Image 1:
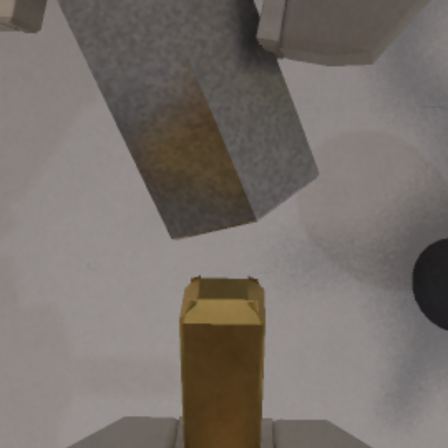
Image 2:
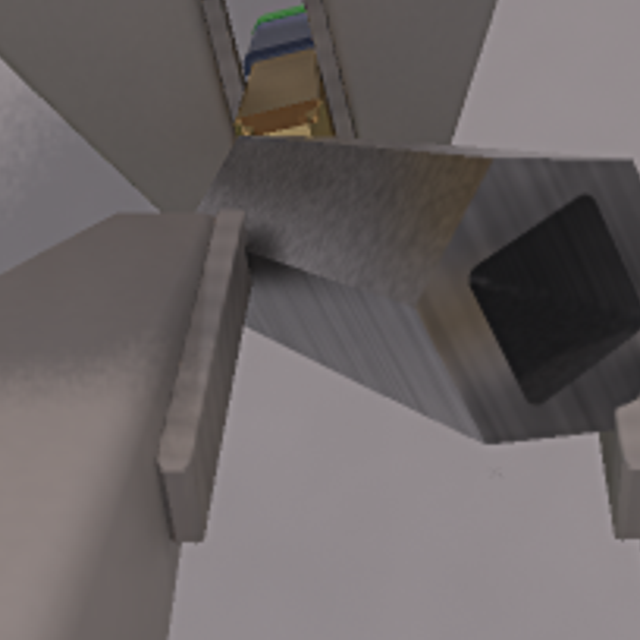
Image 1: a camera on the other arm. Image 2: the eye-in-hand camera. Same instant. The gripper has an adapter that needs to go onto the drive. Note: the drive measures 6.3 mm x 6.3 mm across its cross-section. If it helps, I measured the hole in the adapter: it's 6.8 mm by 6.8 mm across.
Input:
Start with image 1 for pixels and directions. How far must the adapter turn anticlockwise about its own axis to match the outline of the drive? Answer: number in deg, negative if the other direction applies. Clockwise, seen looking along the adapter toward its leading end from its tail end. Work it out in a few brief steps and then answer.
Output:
Across its leading end, its midline runs from [168, 228] to [307, 166]
Matched to the drive, that would run from [167, 222] to [310, 171]
So it's rolled about 13° anticlockwise
Answer: -13

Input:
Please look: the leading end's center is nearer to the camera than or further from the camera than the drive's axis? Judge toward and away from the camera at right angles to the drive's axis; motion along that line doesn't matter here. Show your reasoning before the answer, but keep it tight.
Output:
Leading end at [237, 196], drive at [223, 288]
Gap along the axis ≈ 6.3 mm
Pushed straight on, it lands at [236, 270]
Its miss has a component of 17.8 px further from the camera
Scale that way ≈ 5.46 px/mm
Offset = 17.8 / 5.46 = 3.3 mm
Answer: Further

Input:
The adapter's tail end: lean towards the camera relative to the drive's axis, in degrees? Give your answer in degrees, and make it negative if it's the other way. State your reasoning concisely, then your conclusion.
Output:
If it were straight, the adapter would be seen about 72° from end-on
It's seen about 71° from end-on
Its tail end leans 72 - 71 = 1° nearer to the camera, so its leading end points further from the camera
Answer: 1

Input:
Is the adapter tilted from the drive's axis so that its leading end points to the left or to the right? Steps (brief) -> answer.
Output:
Leading end at [237, 196]
10 mm back along its center line: [186, 77]
If it were straight, that would be at [240, 66]
The difference has a component of 53.2 px to the left
At about 14.11 px/mm, that's 53.2 / 14.11 = 3.8 mm
Its tail end leans asin(3.8 / 10) = 22° that way, so its leading end points to the right
Answer: Right
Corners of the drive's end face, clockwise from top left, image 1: [191, 273], [257, 274], [258, 304], [186, 303]
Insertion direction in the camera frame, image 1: [-0.02, 0.83, 0.56]
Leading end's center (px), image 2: [286, 228]
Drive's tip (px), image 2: [288, 156]
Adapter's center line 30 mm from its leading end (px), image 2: [527, 291]
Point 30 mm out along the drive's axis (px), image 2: [283, 281]
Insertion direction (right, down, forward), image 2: [-0.14, -0.19, 0.97]
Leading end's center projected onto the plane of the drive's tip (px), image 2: [287, 206]
